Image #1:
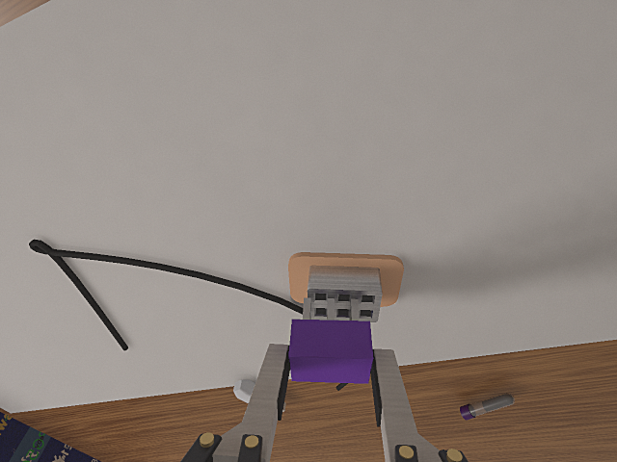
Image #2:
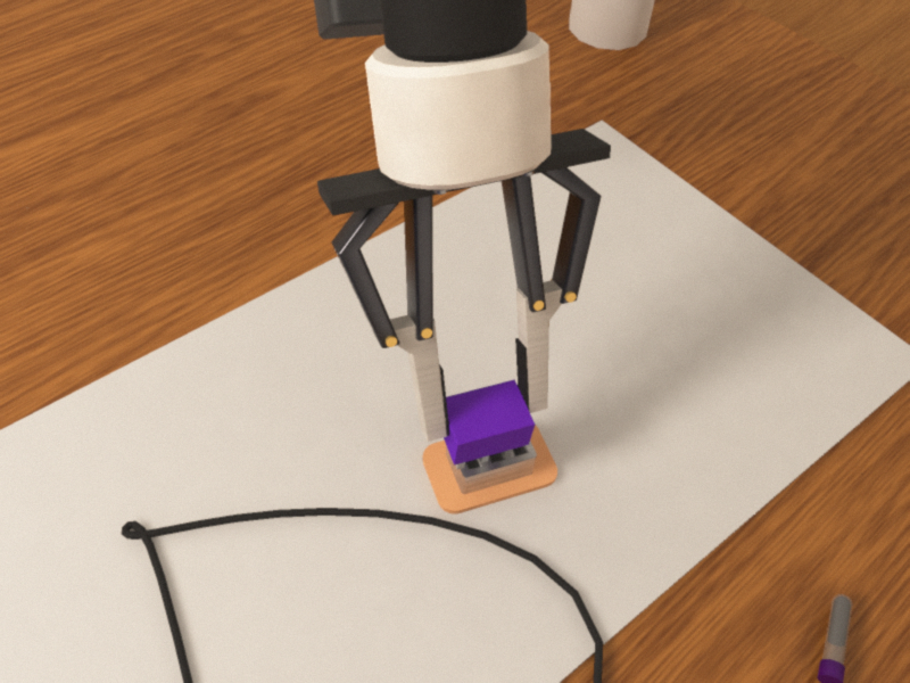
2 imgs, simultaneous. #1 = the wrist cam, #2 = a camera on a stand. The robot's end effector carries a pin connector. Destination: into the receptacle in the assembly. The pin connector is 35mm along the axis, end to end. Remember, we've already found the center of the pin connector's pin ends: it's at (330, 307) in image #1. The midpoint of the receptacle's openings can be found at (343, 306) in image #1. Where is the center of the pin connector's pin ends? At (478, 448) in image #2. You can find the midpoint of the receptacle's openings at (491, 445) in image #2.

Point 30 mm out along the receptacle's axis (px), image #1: (343, 357)
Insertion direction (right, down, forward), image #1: [0.07, -0.65, 0.76]
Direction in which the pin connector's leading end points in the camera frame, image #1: [0.05, -0.70, 0.72]
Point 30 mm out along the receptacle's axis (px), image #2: (496, 410)
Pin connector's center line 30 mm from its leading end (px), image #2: (485, 416)
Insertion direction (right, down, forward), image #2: [-0.05, 0.62, 0.78]
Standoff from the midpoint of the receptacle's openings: 0.0010 m
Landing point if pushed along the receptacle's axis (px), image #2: (478, 449)
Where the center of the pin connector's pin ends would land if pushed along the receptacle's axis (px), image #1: (330, 305)

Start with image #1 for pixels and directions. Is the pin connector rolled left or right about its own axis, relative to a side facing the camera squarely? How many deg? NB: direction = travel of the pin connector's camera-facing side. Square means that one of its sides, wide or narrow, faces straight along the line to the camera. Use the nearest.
Right, 1°

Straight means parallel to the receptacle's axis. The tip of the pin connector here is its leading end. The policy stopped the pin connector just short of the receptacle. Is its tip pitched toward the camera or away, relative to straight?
Its tip is pitched toward the camera.

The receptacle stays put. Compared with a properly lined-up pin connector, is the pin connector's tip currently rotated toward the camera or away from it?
The tip is rotated 4° toward the camera.

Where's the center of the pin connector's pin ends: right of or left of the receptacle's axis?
Left
